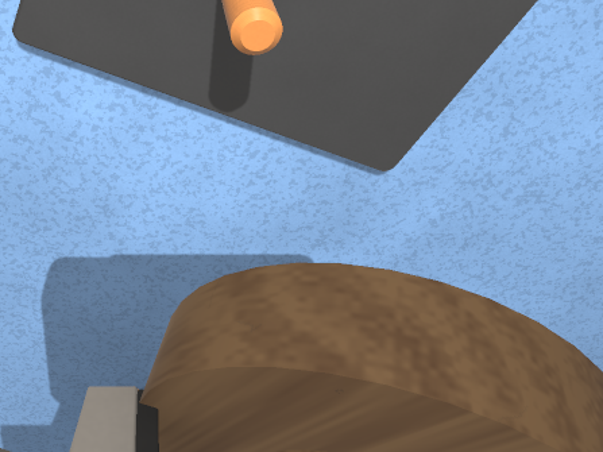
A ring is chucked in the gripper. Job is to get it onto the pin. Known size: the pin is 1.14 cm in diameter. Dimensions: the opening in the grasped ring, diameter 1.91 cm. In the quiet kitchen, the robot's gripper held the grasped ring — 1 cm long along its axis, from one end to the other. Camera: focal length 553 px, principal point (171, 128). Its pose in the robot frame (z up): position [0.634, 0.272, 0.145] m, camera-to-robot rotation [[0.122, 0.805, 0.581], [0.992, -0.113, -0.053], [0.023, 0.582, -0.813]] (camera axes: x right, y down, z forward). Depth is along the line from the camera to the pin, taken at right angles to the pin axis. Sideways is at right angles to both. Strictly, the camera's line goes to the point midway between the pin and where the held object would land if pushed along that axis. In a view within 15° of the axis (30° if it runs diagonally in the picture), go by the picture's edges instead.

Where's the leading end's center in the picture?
(364, 398)

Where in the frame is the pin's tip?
(257, 35)

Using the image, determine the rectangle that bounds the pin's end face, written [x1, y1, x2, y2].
[240, 20, 274, 51]

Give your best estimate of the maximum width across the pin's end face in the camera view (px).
35

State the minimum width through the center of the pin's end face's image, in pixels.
30

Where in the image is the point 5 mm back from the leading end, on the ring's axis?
(361, 447)

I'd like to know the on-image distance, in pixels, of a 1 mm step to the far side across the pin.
4.1

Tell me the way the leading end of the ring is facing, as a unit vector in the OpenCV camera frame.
[0.32, -0.61, 0.72]

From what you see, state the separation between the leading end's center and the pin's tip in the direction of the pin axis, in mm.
78.0

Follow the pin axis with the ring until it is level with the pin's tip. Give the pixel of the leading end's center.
(255, 50)

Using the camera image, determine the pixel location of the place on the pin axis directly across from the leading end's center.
(373, 379)

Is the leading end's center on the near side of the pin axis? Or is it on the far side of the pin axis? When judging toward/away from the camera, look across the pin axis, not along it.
far side

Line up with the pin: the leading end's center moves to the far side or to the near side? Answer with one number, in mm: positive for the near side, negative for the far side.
3.3

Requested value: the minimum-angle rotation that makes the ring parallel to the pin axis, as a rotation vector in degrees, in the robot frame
[-20, -2, 0]

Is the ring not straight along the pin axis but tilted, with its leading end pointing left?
no

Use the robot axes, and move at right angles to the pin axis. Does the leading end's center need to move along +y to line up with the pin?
yes

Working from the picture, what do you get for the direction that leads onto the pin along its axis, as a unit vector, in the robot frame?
[0.00, 0.00, -1.00]

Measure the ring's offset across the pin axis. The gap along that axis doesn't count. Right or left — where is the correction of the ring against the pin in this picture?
Right

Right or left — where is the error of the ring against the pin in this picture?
Left
